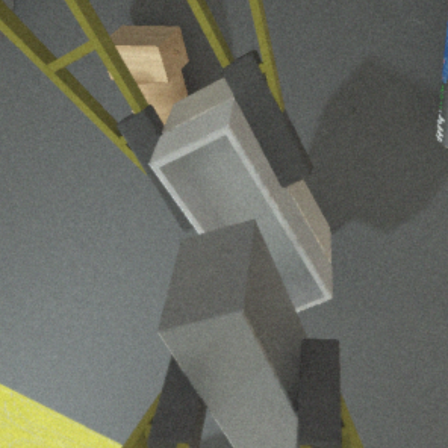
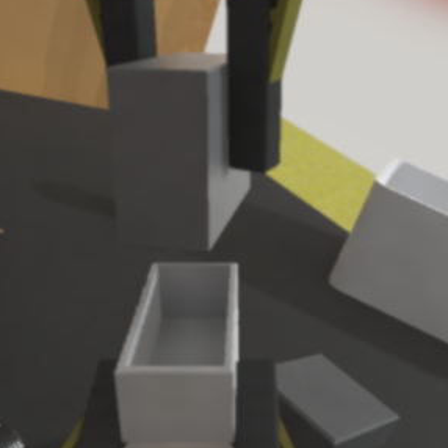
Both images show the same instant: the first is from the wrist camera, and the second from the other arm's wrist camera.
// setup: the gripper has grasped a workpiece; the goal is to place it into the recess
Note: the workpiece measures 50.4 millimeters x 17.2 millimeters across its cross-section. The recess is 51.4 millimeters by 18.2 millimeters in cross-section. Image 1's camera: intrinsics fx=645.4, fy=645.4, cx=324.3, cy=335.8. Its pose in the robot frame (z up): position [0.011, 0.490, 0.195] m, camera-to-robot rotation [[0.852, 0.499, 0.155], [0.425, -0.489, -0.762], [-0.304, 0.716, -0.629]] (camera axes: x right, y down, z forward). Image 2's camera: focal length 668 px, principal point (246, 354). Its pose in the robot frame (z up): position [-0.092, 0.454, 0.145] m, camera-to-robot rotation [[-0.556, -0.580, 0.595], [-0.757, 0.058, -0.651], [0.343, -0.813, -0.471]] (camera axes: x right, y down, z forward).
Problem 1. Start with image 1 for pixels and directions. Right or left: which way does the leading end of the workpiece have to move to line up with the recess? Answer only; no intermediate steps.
Left
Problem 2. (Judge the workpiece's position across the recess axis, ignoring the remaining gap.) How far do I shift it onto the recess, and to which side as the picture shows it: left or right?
4.7 mm to the left
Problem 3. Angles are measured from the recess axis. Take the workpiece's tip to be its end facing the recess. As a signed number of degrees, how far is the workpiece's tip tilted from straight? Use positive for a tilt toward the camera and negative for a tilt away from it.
+2°
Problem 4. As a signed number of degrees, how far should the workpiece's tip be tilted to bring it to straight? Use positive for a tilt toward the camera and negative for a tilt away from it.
-2°
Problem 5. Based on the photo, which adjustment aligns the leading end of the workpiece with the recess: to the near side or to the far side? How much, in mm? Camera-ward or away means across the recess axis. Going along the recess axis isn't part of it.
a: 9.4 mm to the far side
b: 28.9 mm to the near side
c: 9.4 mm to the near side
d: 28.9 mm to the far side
c
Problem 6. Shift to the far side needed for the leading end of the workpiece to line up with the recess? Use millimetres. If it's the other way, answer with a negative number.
-9.4
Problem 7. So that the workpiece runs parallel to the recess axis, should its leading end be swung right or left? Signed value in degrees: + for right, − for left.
0
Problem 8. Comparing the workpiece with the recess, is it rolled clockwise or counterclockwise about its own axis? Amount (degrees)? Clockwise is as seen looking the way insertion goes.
Clockwise, 9°
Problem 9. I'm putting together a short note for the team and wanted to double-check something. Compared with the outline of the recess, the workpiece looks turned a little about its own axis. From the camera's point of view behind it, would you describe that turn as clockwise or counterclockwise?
Clockwise
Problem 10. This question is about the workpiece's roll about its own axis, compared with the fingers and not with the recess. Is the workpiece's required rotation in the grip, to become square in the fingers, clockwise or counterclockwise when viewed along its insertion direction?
Clockwise
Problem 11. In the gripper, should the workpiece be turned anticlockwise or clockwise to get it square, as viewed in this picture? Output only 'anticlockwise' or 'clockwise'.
clockwise
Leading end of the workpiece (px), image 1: (259, 311)
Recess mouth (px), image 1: (248, 237)
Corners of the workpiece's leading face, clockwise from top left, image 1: (181, 237), (254, 217), (324, 372), (263, 386)
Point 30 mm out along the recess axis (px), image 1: (238, 312)
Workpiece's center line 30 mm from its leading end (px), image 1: (250, 405)
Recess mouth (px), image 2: (186, 307)
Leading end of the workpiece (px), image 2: (193, 214)
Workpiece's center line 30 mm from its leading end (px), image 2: (190, 64)
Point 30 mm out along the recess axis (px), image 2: (179, 166)
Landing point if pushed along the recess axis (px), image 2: (196, 288)
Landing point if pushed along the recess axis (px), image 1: (263, 270)
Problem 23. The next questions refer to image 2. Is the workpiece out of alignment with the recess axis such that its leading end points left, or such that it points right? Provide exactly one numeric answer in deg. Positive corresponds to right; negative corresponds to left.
-1
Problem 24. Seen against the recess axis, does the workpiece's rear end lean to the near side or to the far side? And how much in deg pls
Far side, 1°
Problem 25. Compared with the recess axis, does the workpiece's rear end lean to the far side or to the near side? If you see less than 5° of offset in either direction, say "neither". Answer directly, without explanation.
neither
